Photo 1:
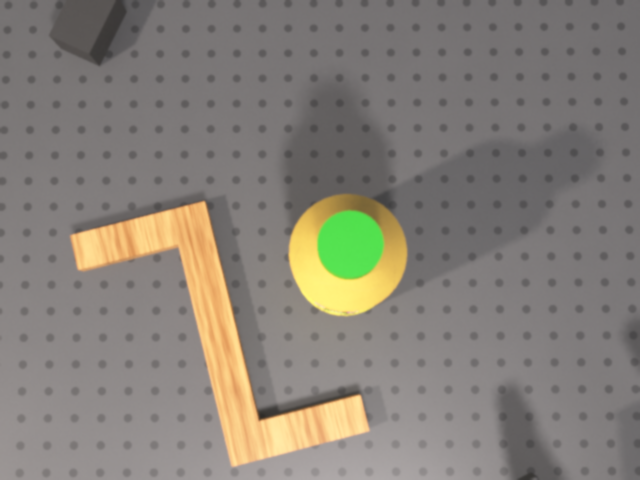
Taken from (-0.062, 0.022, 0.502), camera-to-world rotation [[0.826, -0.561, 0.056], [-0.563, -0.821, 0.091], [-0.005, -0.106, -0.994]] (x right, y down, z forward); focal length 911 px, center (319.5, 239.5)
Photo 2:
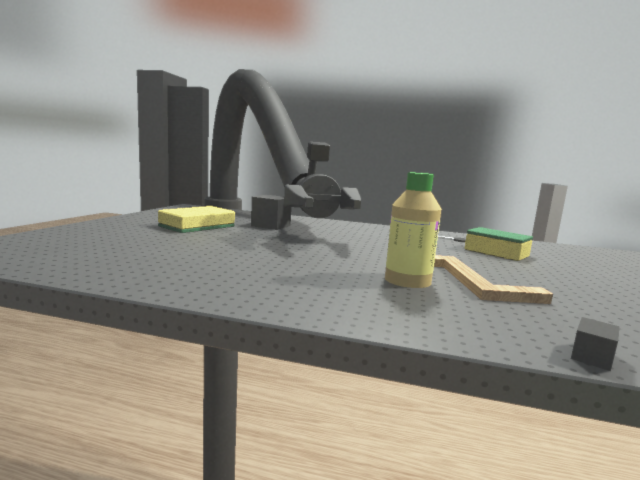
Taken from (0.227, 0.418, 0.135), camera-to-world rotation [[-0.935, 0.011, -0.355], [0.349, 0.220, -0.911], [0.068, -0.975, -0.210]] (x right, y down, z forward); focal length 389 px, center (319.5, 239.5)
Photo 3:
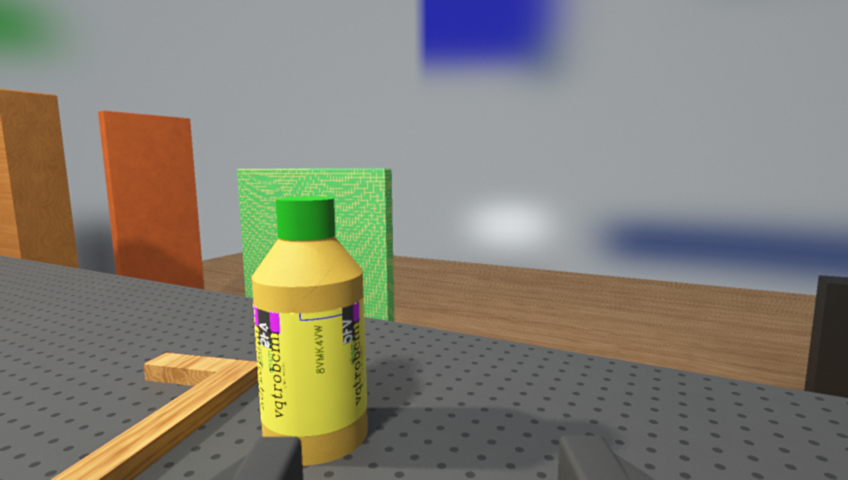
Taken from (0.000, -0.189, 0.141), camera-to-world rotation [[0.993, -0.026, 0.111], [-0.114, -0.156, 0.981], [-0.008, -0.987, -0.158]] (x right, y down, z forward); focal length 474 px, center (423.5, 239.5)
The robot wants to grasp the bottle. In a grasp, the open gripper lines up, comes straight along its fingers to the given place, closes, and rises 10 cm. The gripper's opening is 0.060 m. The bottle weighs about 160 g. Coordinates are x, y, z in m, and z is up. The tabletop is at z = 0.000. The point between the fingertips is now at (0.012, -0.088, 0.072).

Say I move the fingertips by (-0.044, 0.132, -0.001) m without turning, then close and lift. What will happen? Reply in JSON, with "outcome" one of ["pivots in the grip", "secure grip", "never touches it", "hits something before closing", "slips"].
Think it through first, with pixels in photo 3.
Open fingertips: (248, 308) and (368, 307)
Their height above the table: 0.070 m
Way in: clear.
The fingers overlap it by 0.023 m from their tips.
Width at the pads: 0.052 m
Once gripped, the pads press on it about 10° from head-on.
Weight: about 160 g
Center of mass: (312, 339)
The pads can hold that.
Answer: {"outcome": "secure grip"}

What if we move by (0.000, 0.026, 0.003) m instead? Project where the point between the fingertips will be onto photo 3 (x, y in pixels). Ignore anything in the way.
(418, 397)

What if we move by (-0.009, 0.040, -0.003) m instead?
(386, 394)

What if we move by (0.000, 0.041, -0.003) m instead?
(413, 389)
